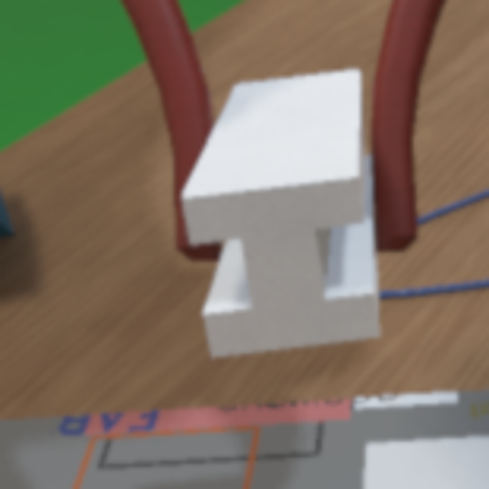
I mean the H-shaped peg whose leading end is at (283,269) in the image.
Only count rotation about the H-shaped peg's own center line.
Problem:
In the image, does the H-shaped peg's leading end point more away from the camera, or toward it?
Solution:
toward
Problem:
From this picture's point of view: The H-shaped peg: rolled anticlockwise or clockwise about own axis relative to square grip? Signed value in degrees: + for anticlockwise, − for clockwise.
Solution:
5
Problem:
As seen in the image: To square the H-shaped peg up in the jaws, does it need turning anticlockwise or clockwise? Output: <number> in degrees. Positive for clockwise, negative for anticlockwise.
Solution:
5
